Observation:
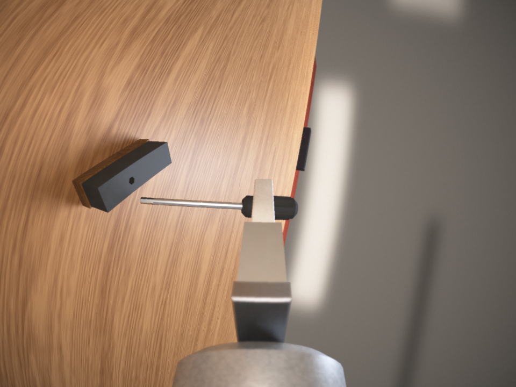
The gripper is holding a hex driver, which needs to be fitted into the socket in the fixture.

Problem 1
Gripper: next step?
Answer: Swing the hex driver's back end 8° toward the bottom of the picture and 28° toward the viewer, pivoting on its tip. Roll it 5° anticlockwise, as seen from its back end. Shift the hex driver 12.0 mm toward the top of the picture and 11.5 mm toward the viewer. Then push it straight in.

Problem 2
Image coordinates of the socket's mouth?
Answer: [131, 180]

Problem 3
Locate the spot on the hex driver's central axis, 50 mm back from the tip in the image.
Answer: [209, 204]

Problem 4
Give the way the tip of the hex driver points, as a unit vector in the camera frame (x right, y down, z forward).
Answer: [-0.98, -0.06, -0.19]

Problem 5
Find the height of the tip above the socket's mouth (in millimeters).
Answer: 1.1 mm

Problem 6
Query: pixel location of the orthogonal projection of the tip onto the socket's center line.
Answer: [132, 180]

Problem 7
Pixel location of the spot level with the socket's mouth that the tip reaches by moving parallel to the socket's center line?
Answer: [139, 200]
